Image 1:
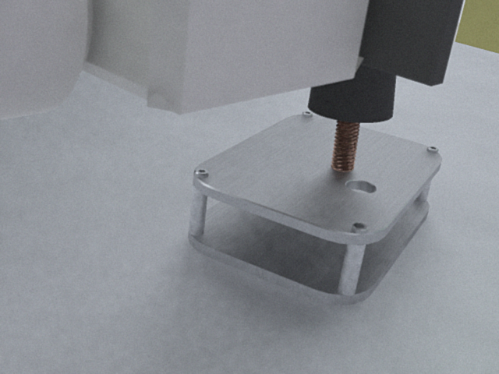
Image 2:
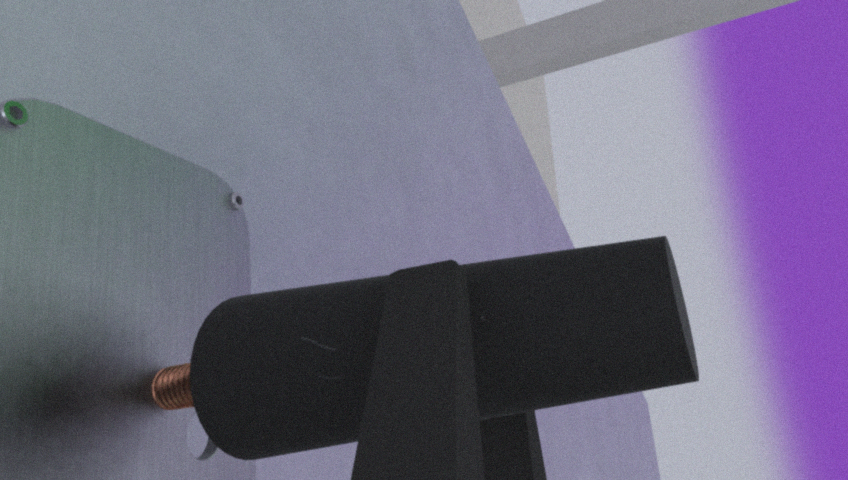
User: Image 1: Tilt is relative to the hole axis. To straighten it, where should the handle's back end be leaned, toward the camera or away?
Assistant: It should be leaned toward the camera.
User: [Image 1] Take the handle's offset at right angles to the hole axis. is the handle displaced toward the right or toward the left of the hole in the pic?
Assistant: toward the left
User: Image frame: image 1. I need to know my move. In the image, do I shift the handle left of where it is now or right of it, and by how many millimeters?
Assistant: Right of it, 7.1 mm
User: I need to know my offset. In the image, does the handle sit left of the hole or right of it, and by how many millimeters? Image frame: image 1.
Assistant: Left of it, 7.1 mm
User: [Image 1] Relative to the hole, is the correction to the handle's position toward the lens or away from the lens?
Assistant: Toward the lens
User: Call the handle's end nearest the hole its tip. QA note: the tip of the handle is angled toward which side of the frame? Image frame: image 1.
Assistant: Right
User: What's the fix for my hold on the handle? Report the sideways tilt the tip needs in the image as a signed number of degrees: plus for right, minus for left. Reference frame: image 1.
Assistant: -3.3°
